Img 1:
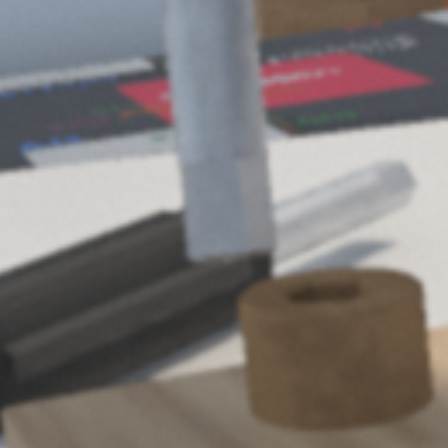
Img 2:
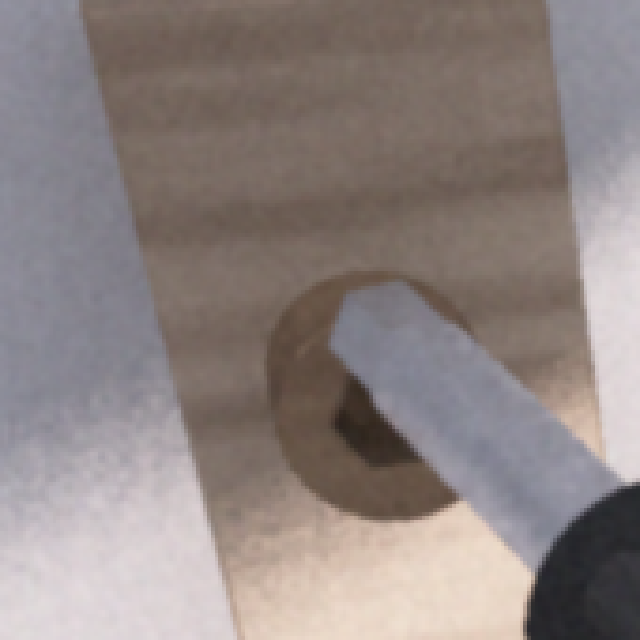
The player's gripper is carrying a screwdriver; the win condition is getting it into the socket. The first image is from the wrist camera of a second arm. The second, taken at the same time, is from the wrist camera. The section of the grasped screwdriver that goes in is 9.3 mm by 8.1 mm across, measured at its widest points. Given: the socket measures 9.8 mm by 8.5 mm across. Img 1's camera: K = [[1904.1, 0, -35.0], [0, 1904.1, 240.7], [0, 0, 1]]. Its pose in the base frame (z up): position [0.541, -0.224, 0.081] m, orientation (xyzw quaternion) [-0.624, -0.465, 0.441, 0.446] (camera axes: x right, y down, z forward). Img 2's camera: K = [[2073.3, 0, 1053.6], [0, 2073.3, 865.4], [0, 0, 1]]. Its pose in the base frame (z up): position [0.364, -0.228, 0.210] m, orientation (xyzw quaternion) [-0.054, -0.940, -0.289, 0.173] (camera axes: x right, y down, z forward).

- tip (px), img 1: (233, 258)
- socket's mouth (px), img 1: (329, 289)
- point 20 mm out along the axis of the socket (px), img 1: (310, 100)
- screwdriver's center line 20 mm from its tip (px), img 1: (213, 66)
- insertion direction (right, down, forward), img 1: [0.14, 0.97, 0.21]
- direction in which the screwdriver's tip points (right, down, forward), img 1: [0.10, 0.99, -0.04]
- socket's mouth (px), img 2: (391, 421)
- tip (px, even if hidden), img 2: (381, 330)
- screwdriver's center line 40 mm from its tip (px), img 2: (586, 534)
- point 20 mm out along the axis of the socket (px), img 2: (418, 512)
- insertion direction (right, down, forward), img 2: [-0.36, -0.52, 0.77]
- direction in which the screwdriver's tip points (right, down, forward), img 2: [-0.57, -0.52, 0.64]
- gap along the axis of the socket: 5.0 mm
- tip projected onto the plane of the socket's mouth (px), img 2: (375, 311)
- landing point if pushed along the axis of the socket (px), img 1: (238, 305)
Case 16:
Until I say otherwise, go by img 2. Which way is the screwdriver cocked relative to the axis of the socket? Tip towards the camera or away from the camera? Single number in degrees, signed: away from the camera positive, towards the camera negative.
-6
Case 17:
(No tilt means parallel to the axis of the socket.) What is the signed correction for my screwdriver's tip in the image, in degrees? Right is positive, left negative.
13°
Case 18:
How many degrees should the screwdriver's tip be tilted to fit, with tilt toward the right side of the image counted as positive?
13°
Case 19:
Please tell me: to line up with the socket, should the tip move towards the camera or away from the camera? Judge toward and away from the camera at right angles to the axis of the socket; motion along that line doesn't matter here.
away
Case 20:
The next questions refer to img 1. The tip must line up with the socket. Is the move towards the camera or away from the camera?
away
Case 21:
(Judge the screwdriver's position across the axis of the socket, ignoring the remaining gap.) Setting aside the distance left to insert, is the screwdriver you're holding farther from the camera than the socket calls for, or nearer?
Nearer
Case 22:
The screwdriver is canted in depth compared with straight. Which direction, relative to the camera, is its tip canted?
Toward the camera
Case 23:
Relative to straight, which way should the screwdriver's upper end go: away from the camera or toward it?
Its upper end should go toward the camera.
